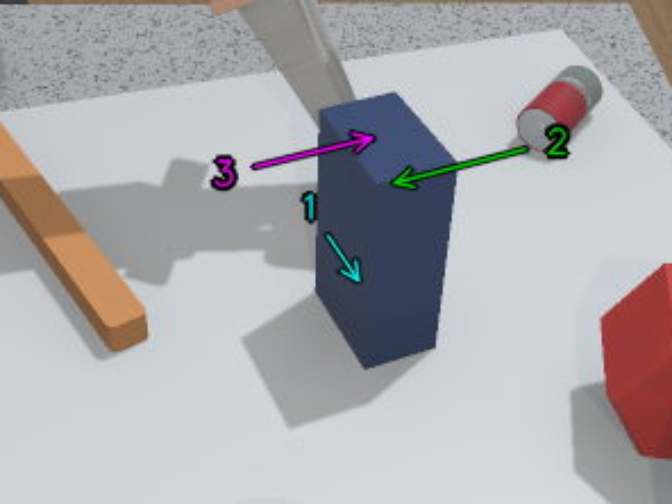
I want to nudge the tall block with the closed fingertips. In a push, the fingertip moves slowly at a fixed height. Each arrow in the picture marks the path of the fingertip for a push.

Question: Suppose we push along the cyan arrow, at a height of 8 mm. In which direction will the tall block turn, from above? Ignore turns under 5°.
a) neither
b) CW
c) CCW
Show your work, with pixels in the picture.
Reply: The push goes from (327, 235) to (358, 280).
In the picture, it goes mostly down.
The center of mass is at (379, 233). Projected to the push's height, it's at (374, 305).
The push's line passes through the center of mass.
Pushing down, through the center of mass, slides it with almost no turn.
Answer: a
